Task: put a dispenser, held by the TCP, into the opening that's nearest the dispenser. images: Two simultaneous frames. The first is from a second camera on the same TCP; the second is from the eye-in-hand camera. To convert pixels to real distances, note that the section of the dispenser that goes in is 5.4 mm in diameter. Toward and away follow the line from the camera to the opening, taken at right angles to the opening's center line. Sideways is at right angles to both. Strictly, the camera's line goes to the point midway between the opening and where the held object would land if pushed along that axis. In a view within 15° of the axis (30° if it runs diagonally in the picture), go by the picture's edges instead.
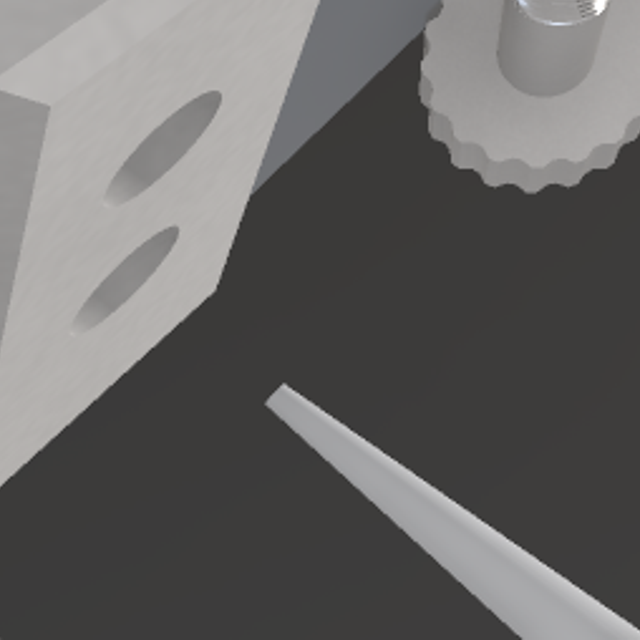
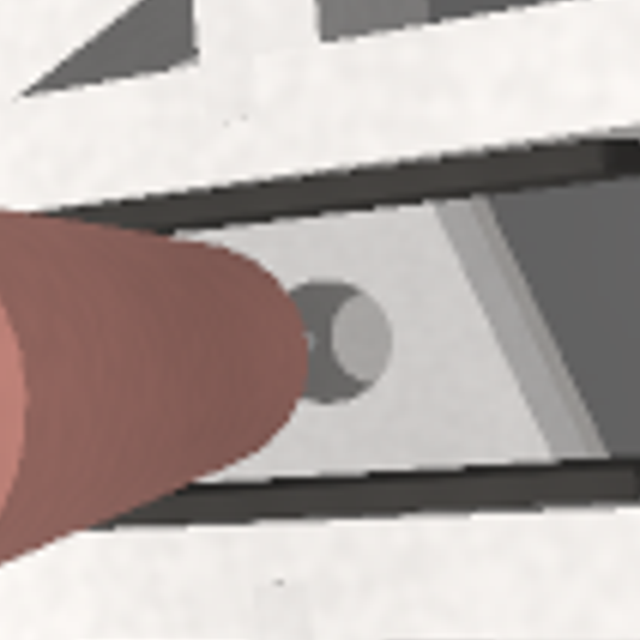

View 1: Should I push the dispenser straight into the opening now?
Yes. It's lined up and straight, so guide it straight in.
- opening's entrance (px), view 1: (126,280)
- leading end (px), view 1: (275,394)
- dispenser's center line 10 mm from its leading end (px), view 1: (443,528)
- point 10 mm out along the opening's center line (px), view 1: (293,414)
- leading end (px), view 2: (302,342)
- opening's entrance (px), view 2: (326,341)
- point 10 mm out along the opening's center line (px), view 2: (305,343)
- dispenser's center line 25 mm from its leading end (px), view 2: (237,350)
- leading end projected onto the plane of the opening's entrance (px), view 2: (320,341)
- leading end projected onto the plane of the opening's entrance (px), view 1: (129,277)
